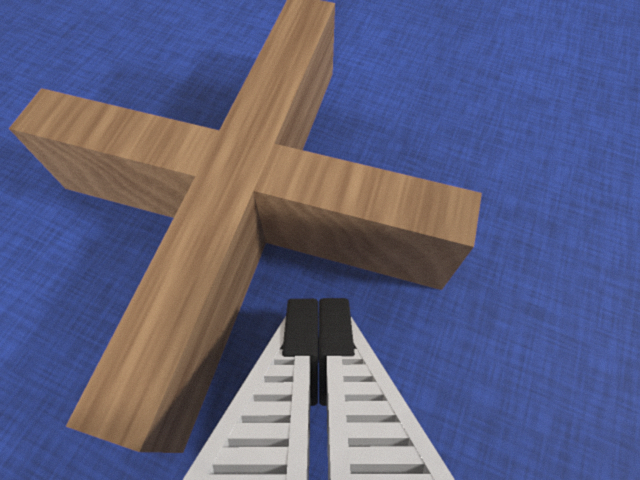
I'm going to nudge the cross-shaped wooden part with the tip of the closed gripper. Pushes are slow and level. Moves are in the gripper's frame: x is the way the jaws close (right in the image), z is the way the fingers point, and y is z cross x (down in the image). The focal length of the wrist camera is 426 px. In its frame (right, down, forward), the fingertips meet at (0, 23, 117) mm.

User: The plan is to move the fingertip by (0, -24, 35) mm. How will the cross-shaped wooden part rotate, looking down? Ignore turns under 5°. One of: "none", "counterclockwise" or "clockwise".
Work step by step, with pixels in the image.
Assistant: The push goes from (318, 322) to (319, 192).
In the image, it goes mostly up.
The center of mass is at (244, 190). Projected to the push's height, it's at (246, 200).
The push's line passes right of the center of mass.
Pushing up, right of the center of mass, turns it counterclockwise.
Answer: counterclockwise

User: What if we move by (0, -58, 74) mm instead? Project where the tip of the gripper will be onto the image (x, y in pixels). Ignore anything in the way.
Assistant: (317, 65)

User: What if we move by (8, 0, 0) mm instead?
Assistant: (348, 322)

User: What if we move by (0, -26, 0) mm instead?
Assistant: (318, 237)
